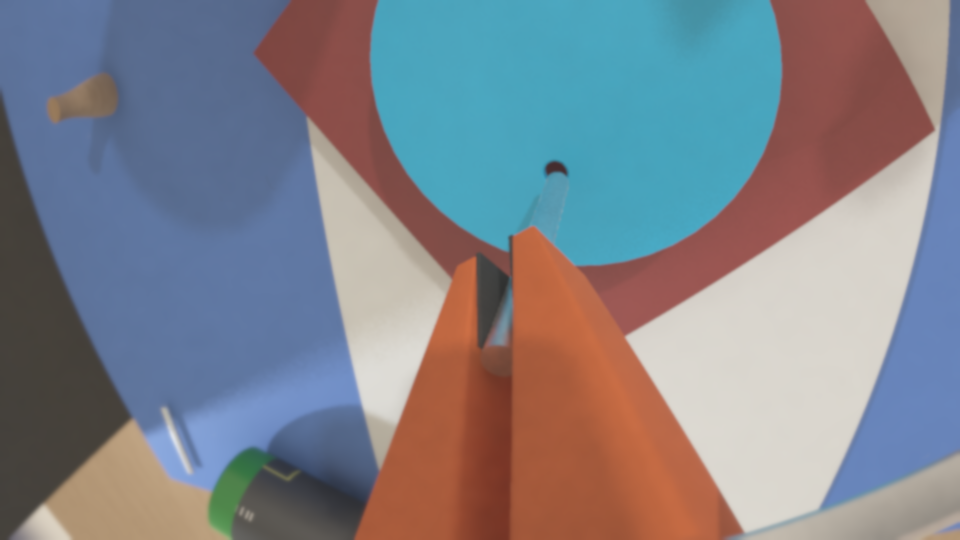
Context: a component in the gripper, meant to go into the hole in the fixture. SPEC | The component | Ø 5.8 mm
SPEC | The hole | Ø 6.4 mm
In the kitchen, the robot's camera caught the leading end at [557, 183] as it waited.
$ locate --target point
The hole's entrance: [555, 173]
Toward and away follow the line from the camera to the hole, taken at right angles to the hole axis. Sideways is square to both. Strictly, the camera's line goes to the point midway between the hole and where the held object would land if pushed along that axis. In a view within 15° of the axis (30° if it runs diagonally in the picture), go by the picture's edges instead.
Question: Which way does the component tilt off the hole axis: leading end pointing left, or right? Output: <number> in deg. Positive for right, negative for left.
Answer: -4
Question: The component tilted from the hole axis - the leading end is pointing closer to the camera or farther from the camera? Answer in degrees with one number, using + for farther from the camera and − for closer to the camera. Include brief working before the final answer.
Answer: If it were straight, the component would be seen about 19° from end-on
It's seen about 22° from end-on
Its tail end leans 22 - 19 = 3° farther from the camera, so its leading end points closer to the camera
=> -3
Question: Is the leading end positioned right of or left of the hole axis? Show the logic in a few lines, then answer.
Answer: Leading end at [557, 183], hole at [555, 173]
Gap along the axis ≈ 7.7 mm
Pushed straight in, it lands at [561, 174]
Its miss has a component of 6.7 px right
Scale that way ≈ 3.83 px/mm
Offset = 6.7 / 3.83 = 1.7 mm
=> Right
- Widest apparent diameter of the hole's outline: 24 px
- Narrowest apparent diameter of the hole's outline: 23 px
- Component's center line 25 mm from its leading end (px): [543, 227]
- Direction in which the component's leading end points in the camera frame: [0.24, -0.49, 0.84]
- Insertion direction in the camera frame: [0.28, -0.42, 0.86]
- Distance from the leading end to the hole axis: 1.8 mm
